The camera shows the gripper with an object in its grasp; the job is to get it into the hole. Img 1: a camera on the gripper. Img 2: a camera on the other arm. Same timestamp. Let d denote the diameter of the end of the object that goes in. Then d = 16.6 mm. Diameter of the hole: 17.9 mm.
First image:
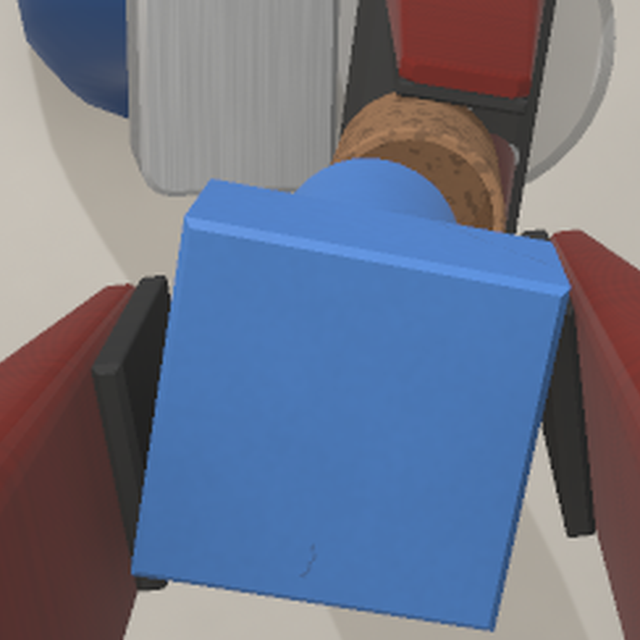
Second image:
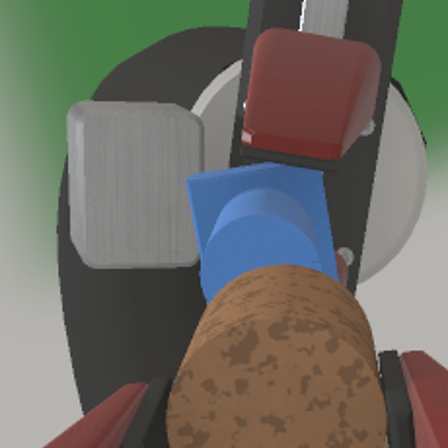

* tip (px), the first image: (368, 249)
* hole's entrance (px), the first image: (411, 221)
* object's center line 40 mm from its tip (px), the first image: (351, 390)
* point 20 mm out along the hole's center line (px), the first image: (406, 271)
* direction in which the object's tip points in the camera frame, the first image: [-0.06, -0.27, 0.96]
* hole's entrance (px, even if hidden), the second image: (285, 351)
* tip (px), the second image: (261, 275)
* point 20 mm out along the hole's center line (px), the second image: (289, 311)
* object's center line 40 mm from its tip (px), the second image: (264, 234)
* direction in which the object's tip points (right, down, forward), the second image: [0.09, 0.27, -0.96]
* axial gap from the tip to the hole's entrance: 28 mm
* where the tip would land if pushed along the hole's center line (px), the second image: (249, 323)
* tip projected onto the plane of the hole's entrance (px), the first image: (381, 183)

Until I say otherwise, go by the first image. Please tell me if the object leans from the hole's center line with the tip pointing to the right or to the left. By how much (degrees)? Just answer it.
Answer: left, 1°

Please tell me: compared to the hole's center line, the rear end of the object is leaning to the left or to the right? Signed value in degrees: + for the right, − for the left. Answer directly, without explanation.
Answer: 1

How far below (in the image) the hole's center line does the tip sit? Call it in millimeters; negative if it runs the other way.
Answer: -4

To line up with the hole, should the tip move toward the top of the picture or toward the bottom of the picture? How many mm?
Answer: down, 4 mm

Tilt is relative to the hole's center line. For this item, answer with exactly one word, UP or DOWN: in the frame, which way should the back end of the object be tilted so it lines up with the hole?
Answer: DOWN

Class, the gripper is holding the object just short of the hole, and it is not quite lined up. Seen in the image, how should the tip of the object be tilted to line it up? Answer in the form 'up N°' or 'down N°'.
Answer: up 2°

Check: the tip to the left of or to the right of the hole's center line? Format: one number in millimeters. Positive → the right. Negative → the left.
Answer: -3

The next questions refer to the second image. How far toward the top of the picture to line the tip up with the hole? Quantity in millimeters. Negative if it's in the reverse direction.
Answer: -3
